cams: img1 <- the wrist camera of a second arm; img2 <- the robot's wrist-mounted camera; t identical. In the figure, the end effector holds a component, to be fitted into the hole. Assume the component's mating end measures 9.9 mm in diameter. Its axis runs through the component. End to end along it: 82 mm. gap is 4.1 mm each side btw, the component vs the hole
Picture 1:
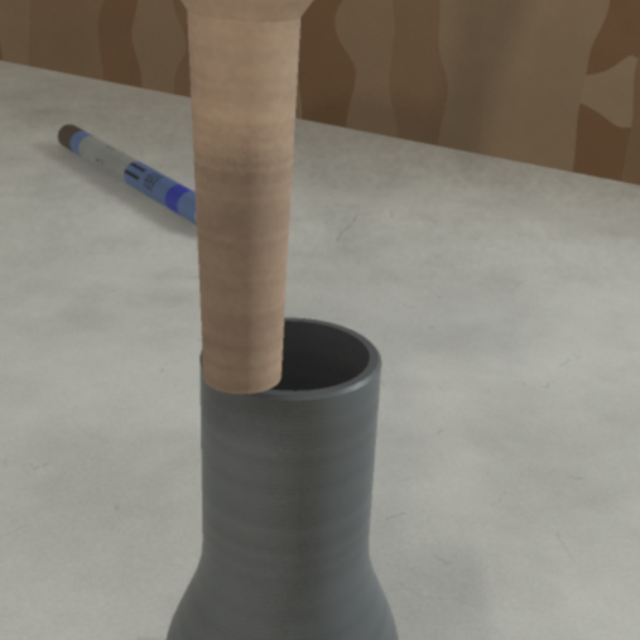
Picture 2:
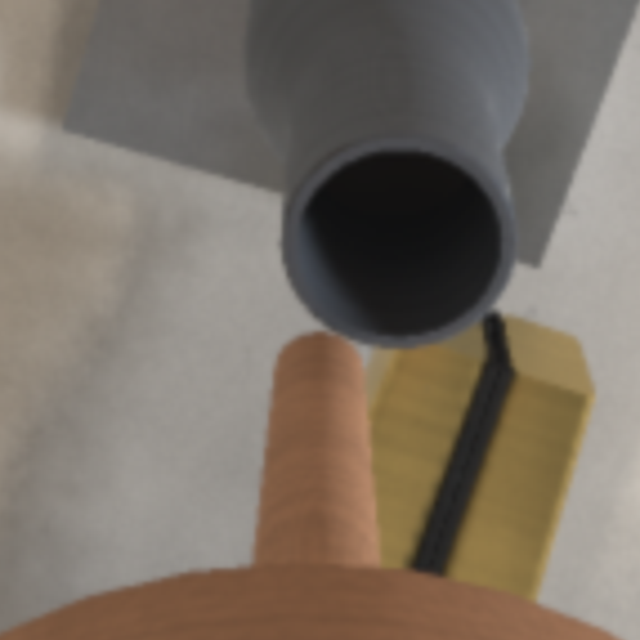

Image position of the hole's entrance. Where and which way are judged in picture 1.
(292, 353)
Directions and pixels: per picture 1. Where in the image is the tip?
(242, 375)
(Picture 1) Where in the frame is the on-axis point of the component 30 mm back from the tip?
(244, 84)
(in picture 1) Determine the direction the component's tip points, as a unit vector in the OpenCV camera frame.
[-0.09, 0.90, 0.43]
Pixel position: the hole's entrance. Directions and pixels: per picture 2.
(399, 244)
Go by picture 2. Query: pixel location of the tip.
(319, 372)
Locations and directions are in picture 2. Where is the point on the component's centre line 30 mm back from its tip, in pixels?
(315, 575)
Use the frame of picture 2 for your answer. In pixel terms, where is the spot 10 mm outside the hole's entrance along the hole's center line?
(403, 296)
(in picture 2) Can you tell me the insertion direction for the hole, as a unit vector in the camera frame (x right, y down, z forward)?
[0.01, -0.29, 0.96]
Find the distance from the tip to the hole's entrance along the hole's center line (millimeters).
3.2 mm
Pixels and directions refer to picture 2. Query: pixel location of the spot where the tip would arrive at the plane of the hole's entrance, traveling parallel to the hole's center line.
(319, 354)
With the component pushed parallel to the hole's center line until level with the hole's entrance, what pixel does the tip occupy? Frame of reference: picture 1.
(242, 402)
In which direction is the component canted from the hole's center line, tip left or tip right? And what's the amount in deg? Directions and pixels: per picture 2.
0 degrees
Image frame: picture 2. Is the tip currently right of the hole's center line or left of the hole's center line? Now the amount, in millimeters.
Left, 7.4 mm
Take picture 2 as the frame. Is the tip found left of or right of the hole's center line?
Left
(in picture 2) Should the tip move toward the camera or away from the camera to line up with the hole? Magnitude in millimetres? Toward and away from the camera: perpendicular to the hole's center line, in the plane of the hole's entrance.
Toward, 10.6 mm
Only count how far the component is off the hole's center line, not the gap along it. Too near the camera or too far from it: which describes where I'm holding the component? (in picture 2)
Too far from it.
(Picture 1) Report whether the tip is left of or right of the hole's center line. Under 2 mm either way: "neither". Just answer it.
Left
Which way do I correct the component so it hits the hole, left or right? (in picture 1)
right
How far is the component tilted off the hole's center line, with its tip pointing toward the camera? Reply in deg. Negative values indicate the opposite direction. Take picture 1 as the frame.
0
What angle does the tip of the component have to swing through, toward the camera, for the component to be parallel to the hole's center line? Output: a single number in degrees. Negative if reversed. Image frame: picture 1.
0
